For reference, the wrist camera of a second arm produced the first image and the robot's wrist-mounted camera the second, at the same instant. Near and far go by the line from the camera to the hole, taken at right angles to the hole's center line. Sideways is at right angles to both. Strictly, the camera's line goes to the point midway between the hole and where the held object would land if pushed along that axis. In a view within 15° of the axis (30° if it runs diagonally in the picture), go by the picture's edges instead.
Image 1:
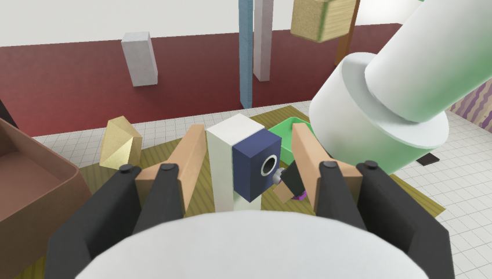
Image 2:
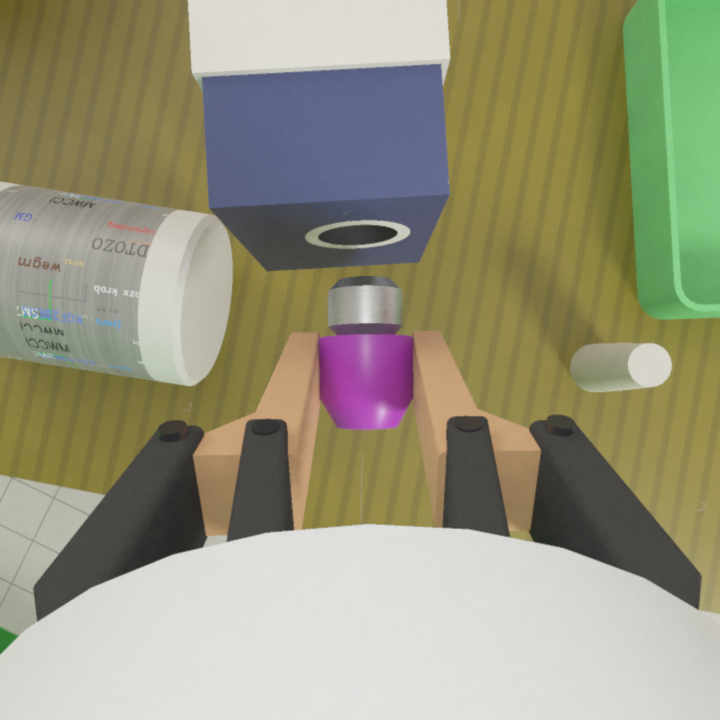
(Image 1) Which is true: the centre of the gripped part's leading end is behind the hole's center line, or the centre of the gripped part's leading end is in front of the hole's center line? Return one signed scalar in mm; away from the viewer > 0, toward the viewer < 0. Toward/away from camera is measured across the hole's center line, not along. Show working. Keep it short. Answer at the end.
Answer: Image 1: tip at (276, 173), hole at (269, 165)
Image 2: tip at (365, 280), hole at (357, 235)
Let g be the gap along the axis, d the offset away from image 1's camera, and s the offset downward in image 1
s ≈ 3.1 mm
In image 1 it looks 10.9 mm out along the axis: 0.88 g + 0.47 d = 10.9
In image 2 it looks 1.1 mm across the axis (right is positive): 0.65 d - 0.76 s = 1.1
Solving: g = 9.5 mm, d = 5.3 mm
Answer: +5.3
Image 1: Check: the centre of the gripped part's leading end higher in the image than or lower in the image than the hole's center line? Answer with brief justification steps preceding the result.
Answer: Tip at (276, 173), hole at (269, 165)
Gap along the axis ≈ 9.6 mm
Pushed straight in, it lands at (269, 169)
Its miss has a component of 3.0 px toward the bottom of the picture
Scale that way ≈ 0.97 px/mm
Offset = 3.0 / 0.97 = 3.1 mm
Answer: lower
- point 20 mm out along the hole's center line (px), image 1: (284, 175)
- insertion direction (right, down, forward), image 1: [-0.71, -0.42, 0.57]
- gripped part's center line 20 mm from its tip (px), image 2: (366, 362)
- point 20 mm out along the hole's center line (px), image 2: (363, 320)
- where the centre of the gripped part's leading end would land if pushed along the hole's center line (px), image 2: (362, 241)
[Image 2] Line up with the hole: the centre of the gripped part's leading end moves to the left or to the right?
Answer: left
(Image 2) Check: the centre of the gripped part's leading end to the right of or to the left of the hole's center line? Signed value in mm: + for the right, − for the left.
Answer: +1.1
